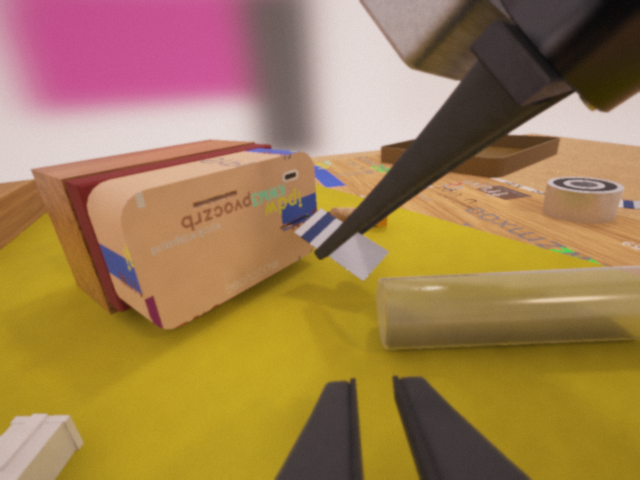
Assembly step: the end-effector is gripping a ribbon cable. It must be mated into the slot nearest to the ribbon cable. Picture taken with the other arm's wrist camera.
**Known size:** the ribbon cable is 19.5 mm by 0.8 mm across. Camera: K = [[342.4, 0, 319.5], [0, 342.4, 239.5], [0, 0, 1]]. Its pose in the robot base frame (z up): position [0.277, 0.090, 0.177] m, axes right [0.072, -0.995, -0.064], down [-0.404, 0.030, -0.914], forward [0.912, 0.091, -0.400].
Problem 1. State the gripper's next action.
Tilt the ribbon cable's back end 18° toward the top of the picture and 11° toward the viewer, pivoting on its tip. Twist it 22° clockwise, as seen from its back end. Move the ribbon cable 2 mm toward the bottom of the picture and 1 mm away from the viewer. Then guide it straight in.

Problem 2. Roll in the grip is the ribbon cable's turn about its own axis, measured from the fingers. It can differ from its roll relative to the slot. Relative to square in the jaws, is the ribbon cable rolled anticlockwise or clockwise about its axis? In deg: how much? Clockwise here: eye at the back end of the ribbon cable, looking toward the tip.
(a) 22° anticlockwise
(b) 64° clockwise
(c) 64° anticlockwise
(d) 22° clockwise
a

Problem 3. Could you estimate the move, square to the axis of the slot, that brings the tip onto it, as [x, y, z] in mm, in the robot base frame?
[0.0, 0.0, -2.5]

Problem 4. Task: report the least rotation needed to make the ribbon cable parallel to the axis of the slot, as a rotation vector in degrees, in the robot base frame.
[-17, 12, -2]

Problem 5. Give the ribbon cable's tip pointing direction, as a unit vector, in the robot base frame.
[0.52, 0.77, 0.36]

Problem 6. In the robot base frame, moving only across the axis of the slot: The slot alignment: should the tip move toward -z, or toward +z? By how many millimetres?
3 mm -z
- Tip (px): x=308, y=220
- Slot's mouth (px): x=295, y=221
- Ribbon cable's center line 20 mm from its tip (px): x=339, y=241
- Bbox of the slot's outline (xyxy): [280, 214, 308, 230]
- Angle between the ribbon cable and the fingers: 64°
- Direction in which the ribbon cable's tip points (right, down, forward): [-0.76, -0.51, 0.40]
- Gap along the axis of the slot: 9 mm
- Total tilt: 21°
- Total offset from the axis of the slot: 3 mm
